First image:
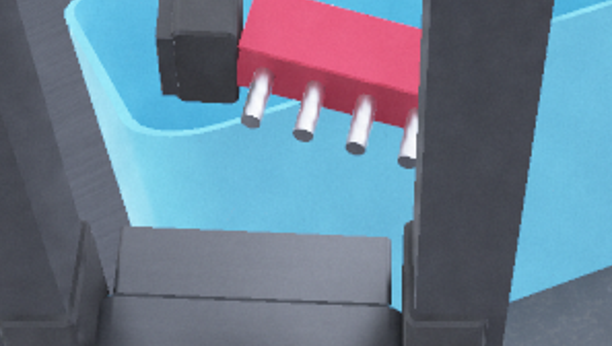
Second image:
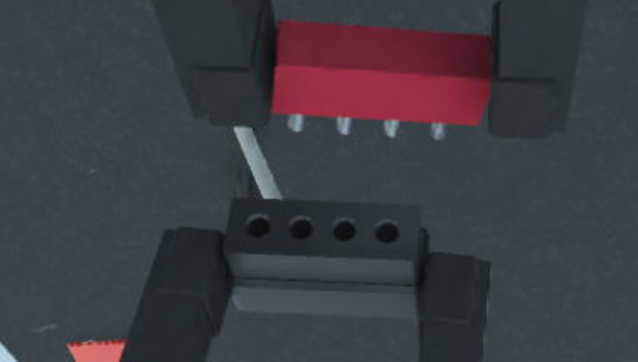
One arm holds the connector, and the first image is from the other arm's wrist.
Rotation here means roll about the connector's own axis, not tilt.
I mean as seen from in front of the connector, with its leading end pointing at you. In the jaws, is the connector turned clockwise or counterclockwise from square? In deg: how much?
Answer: 6° clockwise
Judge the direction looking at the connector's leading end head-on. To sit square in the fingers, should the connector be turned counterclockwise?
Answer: yes
